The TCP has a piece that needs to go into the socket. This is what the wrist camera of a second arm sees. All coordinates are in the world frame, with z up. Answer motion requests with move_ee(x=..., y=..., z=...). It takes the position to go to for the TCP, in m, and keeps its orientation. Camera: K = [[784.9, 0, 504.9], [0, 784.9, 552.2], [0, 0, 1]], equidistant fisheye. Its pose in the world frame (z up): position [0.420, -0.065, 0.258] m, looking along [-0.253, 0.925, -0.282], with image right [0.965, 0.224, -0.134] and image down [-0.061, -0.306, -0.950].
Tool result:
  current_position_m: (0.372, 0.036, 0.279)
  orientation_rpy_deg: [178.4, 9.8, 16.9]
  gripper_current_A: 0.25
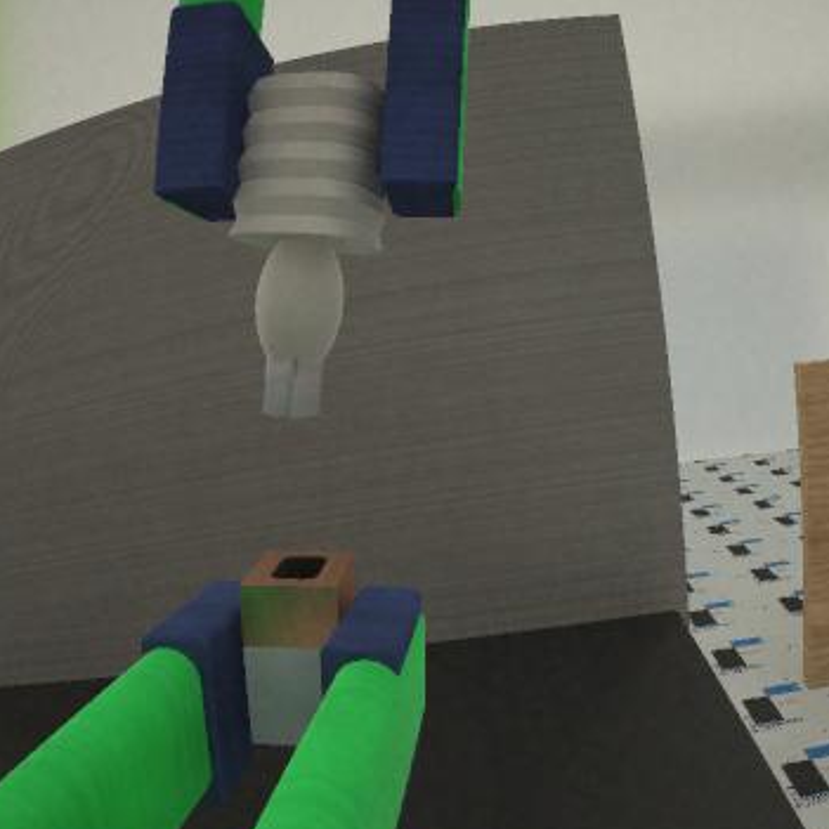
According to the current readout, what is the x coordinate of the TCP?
0.372

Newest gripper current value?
0.25 A

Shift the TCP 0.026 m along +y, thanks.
move_ee(x=0.372, y=0.062, z=0.279)
